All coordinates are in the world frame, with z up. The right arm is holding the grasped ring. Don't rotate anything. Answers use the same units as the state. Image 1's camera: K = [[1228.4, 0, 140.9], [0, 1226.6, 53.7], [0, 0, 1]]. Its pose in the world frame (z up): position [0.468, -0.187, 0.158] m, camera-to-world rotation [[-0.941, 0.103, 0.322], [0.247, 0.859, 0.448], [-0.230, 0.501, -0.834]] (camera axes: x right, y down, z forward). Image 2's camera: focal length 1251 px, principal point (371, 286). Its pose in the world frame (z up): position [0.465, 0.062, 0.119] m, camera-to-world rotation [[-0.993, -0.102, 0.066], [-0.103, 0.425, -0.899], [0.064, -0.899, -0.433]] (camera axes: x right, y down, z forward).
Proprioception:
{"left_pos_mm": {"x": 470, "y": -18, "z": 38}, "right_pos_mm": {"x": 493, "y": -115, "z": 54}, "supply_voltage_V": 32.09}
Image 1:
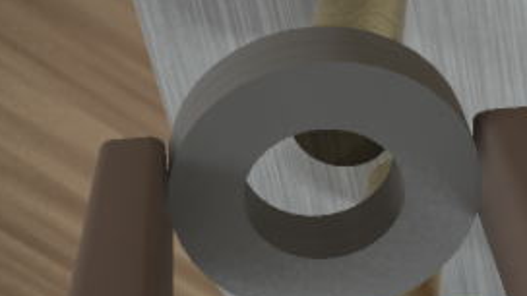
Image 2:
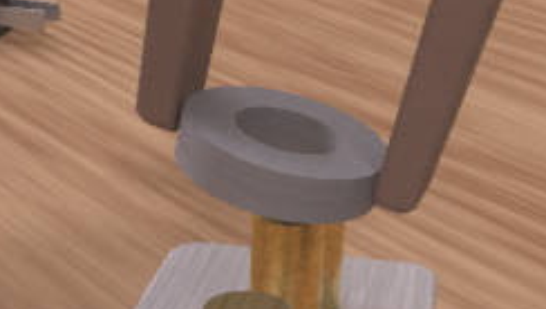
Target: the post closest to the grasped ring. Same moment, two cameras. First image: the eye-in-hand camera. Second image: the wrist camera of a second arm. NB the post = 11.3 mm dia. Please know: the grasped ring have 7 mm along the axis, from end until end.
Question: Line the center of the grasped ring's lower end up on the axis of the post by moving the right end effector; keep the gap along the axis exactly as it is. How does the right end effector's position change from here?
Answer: {"x": -2, "y": 0, "z": 0}
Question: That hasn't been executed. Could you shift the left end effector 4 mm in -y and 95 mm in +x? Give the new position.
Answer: {"x": 565, "y": -22, "z": 38}
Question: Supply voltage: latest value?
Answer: 32.09 V
